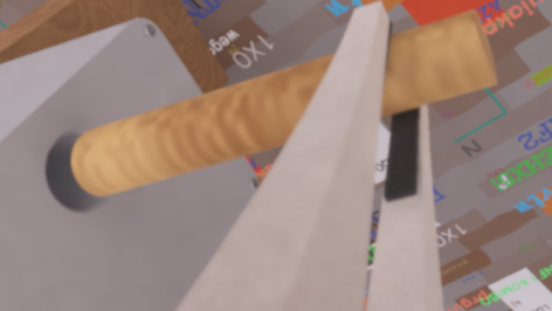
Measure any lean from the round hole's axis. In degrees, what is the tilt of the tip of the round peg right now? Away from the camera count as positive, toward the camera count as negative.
+1.9°

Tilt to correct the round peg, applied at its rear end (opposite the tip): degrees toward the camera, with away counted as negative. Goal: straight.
-1.9°

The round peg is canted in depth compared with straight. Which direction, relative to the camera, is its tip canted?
Away from the camera

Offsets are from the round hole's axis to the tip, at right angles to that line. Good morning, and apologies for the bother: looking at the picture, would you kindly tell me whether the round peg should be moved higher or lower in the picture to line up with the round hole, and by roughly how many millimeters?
Lower, by 1 mm

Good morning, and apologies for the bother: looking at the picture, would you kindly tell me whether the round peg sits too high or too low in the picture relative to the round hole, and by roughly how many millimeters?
Too high, by 1 mm

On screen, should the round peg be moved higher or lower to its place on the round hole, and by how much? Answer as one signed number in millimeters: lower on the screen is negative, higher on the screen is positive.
-1 mm

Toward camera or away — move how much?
3 mm away from the camera.

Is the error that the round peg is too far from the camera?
No
